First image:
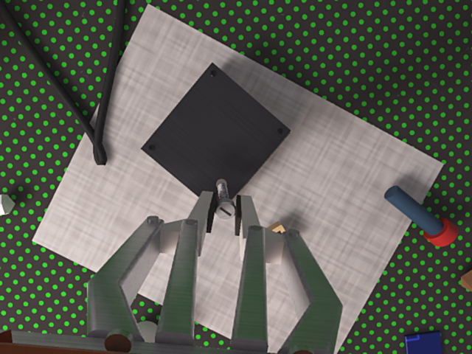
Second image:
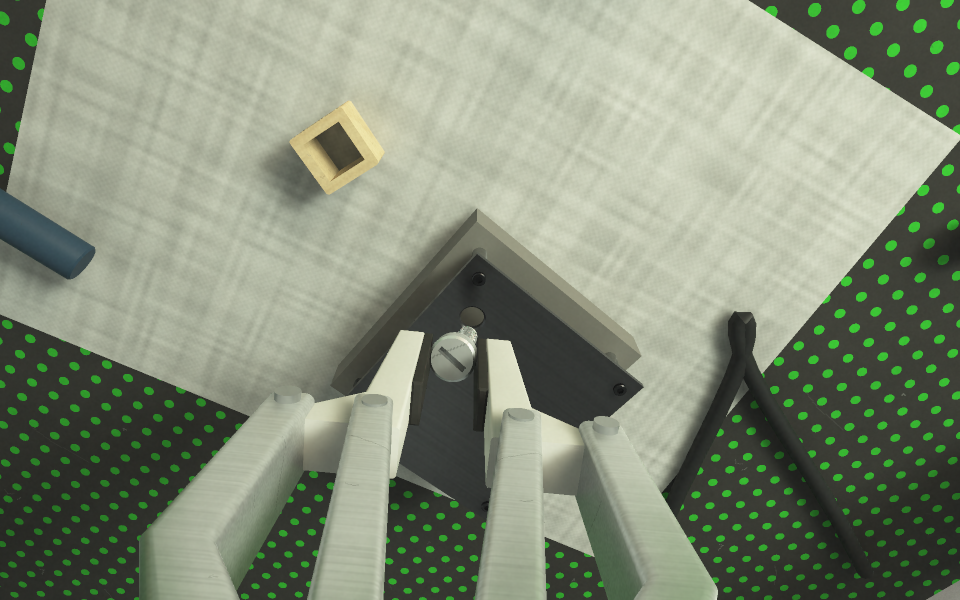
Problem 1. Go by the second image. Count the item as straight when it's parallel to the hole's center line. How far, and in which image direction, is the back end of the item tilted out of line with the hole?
6° to the left
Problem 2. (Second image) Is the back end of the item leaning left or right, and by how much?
Left, 6°
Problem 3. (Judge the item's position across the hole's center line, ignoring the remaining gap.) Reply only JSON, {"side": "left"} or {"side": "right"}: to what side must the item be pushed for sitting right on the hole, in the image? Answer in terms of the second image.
{"side": "right"}
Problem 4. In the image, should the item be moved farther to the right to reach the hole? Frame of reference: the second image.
Yes
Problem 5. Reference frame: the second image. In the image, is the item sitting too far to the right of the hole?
No
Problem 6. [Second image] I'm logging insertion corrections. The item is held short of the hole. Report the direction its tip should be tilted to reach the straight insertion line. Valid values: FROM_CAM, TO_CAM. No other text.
TO_CAM
